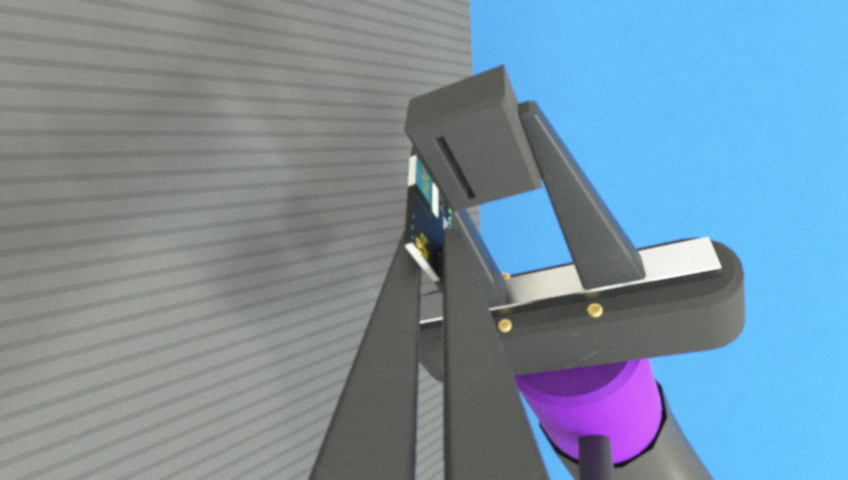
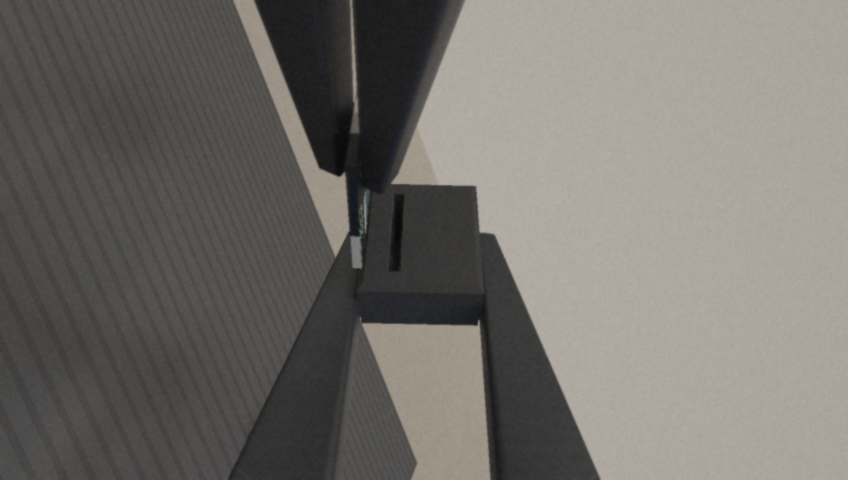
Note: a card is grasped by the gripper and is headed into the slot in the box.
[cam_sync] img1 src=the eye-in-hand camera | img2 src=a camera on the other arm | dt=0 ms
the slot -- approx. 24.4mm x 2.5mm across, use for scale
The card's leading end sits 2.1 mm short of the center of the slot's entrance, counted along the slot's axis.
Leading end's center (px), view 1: [431, 185]
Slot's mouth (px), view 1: [456, 170]
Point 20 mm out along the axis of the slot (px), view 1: [453, 220]
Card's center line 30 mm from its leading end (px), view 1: [430, 266]
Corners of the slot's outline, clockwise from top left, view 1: [434, 139], [442, 136], [475, 197], [467, 199]
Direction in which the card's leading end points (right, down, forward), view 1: [0.02, -0.75, 0.66]
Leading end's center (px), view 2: [361, 226]
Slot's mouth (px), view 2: [396, 229]
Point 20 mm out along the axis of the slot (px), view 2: [394, 168]
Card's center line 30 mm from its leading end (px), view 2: [357, 128]
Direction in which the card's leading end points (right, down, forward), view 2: [-0.08, 0.60, 0.79]
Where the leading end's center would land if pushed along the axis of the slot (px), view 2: [362, 232]
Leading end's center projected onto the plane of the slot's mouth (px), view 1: [431, 180]

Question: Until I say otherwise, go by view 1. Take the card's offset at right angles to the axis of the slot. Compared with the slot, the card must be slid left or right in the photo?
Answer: Right

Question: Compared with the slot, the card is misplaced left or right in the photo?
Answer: Left

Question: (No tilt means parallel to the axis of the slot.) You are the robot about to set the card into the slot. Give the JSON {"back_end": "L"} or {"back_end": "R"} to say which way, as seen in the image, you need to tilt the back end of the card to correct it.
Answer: {"back_end": "L"}

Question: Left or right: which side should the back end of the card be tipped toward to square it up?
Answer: Left

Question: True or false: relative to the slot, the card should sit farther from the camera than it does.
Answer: False

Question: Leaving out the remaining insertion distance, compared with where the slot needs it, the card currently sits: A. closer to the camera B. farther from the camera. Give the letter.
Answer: B

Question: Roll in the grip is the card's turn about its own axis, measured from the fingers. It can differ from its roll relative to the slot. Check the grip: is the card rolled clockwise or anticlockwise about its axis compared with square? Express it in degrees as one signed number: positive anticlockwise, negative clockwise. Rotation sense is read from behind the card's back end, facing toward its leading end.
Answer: 25.6

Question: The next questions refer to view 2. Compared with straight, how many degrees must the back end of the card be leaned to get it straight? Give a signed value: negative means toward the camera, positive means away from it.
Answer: +1.9°

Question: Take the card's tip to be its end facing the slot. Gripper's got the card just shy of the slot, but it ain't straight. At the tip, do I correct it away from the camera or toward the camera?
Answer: Toward

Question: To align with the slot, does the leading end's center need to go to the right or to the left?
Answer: Right
